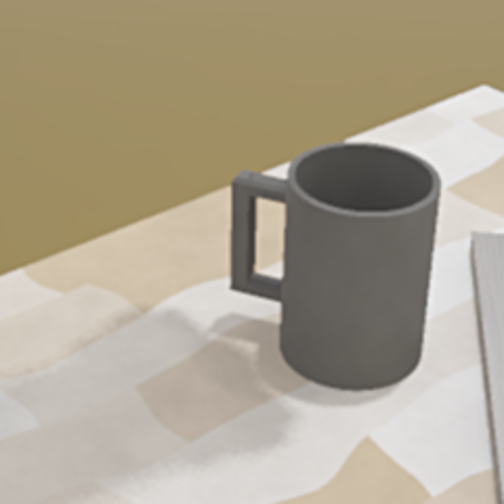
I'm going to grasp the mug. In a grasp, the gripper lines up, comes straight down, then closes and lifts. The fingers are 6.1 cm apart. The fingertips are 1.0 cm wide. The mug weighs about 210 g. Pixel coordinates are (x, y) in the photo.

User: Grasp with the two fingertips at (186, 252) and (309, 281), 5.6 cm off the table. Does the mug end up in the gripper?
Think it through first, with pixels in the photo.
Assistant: Way in: a finger hits the mug at (329, 206).
Answer: No.
